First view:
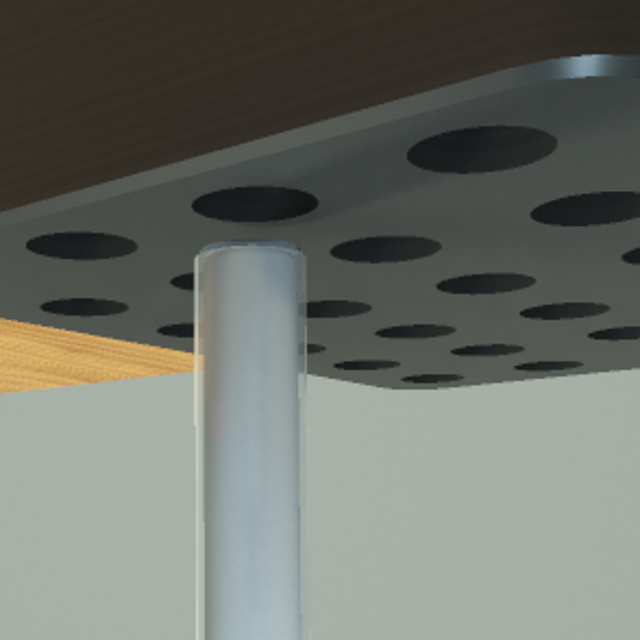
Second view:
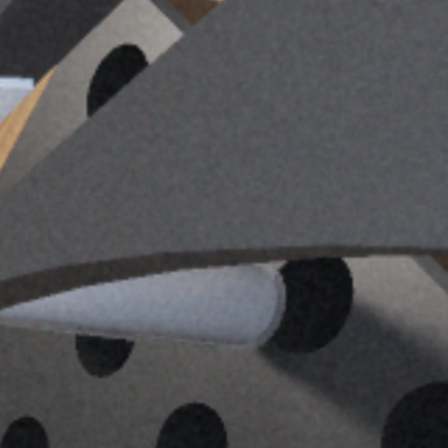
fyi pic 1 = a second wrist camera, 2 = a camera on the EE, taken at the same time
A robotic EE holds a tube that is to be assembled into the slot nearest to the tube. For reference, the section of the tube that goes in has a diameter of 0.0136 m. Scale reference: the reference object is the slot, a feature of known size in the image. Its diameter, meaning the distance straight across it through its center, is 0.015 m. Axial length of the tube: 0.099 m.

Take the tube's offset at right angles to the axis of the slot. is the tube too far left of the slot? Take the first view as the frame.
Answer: yes
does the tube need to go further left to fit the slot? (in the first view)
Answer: no
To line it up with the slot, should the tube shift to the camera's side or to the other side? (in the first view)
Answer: the camera's side
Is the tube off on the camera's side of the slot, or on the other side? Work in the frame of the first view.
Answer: the other side
